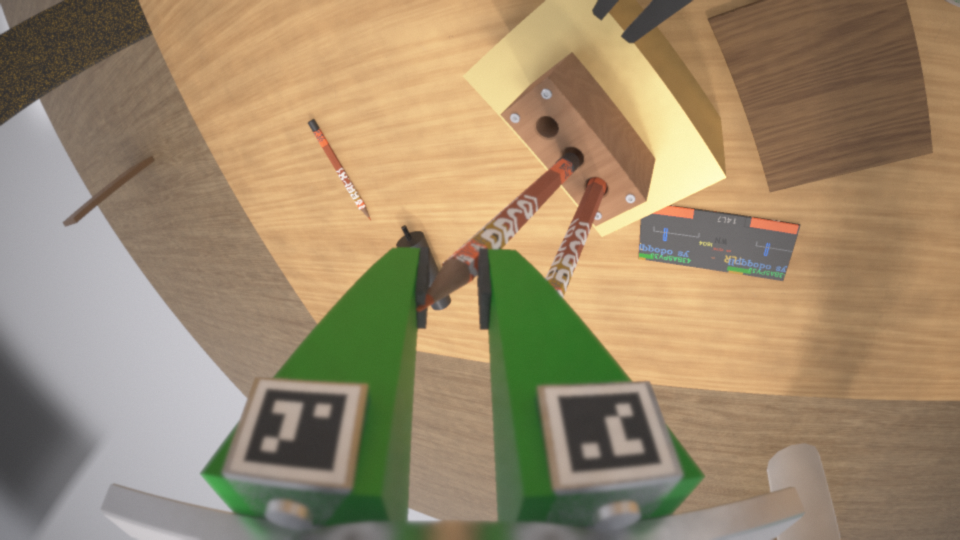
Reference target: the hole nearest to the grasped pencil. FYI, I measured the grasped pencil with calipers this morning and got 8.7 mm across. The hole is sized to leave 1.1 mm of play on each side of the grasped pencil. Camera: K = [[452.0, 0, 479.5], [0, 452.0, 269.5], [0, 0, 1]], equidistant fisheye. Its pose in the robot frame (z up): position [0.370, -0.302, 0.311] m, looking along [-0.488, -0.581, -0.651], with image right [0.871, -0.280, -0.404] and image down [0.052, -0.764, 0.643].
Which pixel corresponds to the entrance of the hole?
[572, 158]
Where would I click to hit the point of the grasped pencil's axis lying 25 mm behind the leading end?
[555, 175]
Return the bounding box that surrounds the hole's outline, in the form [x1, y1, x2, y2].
[560, 147, 583, 168]
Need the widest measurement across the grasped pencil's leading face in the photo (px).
15
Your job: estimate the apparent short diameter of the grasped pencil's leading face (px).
14
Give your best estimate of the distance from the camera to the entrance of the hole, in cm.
21.0 cm
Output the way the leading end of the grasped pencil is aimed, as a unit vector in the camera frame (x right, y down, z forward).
[0.42, -0.44, 0.79]
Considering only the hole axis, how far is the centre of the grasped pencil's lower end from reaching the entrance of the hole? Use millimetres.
2.9 mm
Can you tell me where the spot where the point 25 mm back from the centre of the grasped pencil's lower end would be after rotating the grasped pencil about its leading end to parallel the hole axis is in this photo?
[555, 189]
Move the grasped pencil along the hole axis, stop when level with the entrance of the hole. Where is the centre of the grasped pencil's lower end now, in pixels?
[572, 158]
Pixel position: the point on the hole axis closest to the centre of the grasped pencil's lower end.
[570, 161]
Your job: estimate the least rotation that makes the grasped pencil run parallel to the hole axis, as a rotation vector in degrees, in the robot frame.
[14, -3, 0]
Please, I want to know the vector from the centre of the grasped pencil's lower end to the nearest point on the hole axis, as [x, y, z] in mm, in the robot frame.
[0.1, 0.2, 0.0]
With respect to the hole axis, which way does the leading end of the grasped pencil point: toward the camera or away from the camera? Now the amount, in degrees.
13 deg away
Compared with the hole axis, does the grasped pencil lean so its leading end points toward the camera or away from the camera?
Away
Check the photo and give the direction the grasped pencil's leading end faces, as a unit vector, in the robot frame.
[-0.05, -0.24, -0.97]
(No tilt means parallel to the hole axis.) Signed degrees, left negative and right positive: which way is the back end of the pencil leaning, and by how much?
-6°
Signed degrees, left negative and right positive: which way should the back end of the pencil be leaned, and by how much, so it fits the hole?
+6°
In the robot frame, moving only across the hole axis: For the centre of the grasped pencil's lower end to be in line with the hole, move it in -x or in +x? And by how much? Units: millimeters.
0.1 mm +x
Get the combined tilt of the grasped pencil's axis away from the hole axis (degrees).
14
